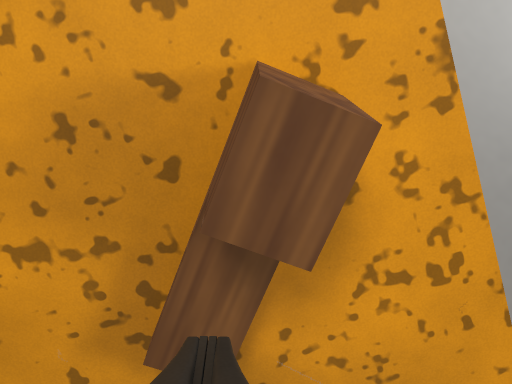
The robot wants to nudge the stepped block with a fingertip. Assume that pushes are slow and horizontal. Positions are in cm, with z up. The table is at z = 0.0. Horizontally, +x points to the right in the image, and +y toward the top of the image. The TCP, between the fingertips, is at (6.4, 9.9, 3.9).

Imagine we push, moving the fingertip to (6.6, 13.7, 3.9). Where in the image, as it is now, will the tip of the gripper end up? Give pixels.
(209, 210)

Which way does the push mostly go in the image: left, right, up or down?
up

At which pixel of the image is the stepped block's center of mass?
(255, 207)

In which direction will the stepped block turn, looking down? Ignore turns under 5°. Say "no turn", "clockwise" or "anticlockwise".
clockwise
